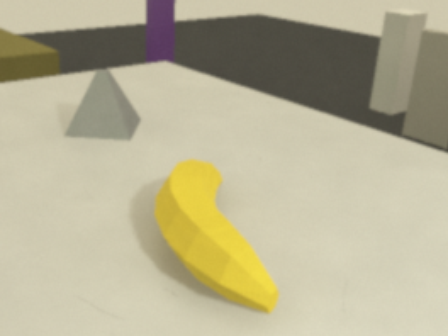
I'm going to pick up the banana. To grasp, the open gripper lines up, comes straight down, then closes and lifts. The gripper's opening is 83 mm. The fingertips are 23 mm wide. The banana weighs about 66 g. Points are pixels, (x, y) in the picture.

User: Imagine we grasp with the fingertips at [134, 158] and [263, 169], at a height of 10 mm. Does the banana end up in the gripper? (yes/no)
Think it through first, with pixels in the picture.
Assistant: Way in: clear.
The fingers overlap it by 3 mm from their tips.
They meet a corner or a slope.
That's too steep for friction to hold.
Answer: no
